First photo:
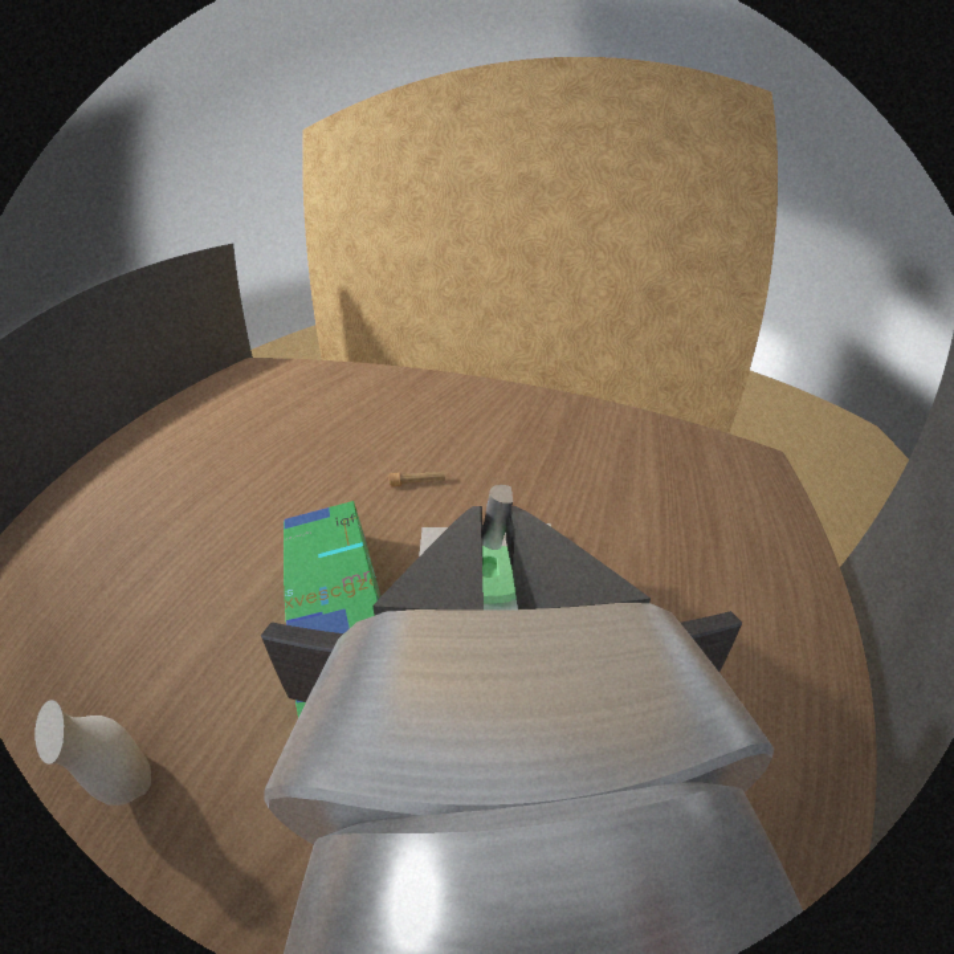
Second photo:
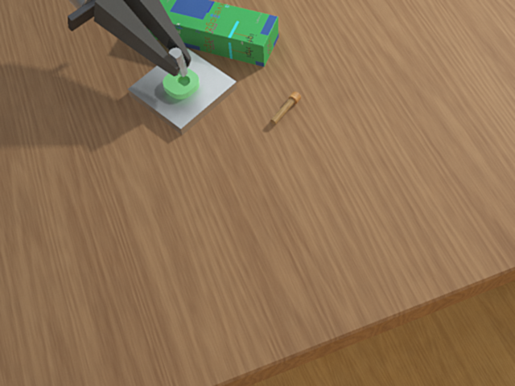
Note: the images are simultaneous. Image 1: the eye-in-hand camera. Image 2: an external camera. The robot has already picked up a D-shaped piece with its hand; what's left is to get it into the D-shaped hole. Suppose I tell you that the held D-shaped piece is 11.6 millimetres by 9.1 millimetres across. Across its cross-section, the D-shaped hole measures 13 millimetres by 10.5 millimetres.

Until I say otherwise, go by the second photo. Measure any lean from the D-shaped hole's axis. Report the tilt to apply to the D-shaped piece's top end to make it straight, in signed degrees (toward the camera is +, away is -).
-5°
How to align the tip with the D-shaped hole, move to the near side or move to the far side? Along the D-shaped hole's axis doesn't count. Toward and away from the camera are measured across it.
Far side
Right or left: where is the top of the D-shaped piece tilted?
left
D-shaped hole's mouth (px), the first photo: (489, 566)
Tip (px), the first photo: (493, 540)
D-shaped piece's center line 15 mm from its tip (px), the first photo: (498, 516)
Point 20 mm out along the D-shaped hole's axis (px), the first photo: (490, 538)
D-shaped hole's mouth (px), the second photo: (183, 80)
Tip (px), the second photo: (181, 71)
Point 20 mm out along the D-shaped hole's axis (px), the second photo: (180, 66)
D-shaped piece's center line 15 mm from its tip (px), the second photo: (178, 61)
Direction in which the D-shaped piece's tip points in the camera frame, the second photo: [0.12, 0.44, 0.89]
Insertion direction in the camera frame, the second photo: [0.04, 0.53, 0.85]
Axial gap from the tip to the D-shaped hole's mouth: 15.8 mm
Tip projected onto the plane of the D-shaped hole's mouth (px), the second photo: (184, 83)
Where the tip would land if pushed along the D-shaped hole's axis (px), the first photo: (492, 562)
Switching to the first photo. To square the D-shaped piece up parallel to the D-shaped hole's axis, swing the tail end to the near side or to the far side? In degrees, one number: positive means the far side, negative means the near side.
-1
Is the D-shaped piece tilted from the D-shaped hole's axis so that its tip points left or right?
Left
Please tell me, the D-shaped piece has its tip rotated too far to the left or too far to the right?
Too far to the left.
